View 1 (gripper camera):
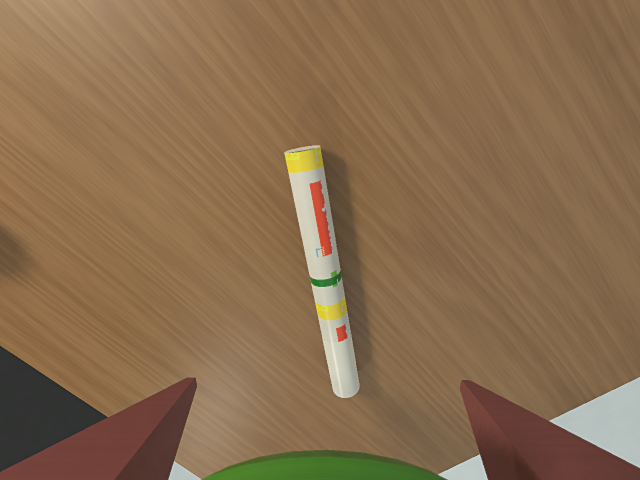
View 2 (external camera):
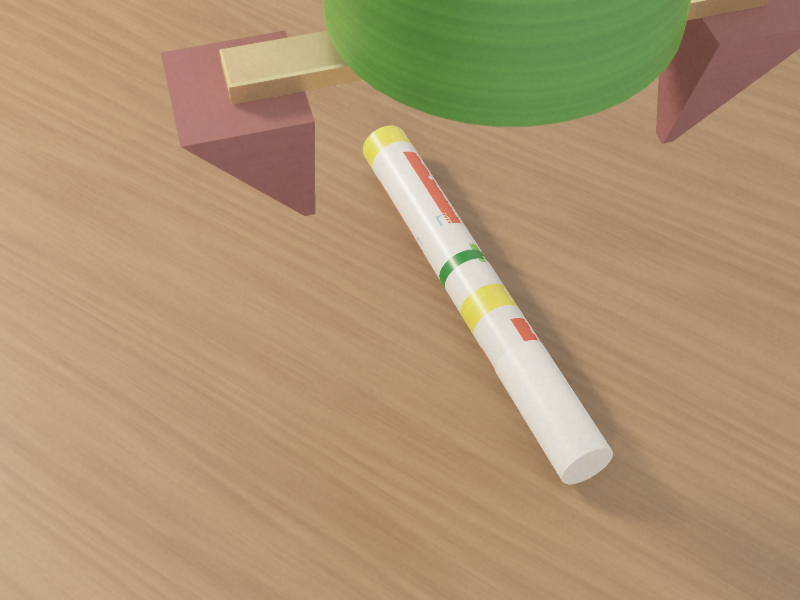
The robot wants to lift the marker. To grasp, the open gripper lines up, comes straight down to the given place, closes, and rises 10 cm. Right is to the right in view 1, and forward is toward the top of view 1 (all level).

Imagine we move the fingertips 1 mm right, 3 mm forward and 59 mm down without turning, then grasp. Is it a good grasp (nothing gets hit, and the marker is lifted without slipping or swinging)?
Yes
